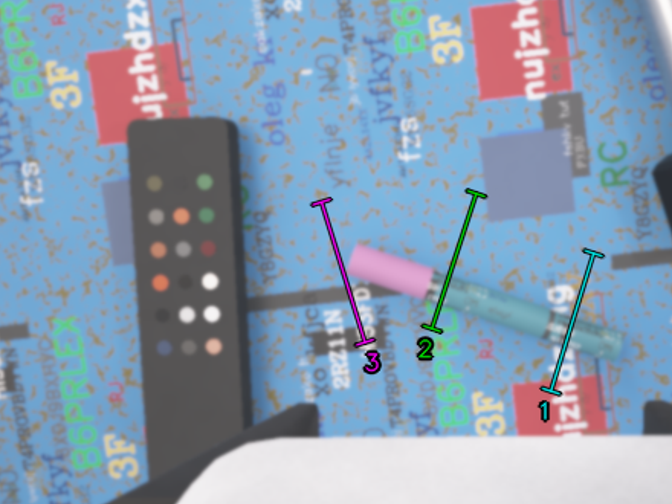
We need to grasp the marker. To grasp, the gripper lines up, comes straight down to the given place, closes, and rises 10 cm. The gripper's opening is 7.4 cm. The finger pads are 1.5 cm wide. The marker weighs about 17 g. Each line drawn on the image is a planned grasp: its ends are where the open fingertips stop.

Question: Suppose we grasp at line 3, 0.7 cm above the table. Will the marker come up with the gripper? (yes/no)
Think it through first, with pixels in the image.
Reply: Open fingertips: (321, 202) and (364, 342)
Way in: clear.
The fingers overlap it by 1.0 cm from their tips.
They meet a corner or a slope.
That's too steep for friction to hold.
Answer: no
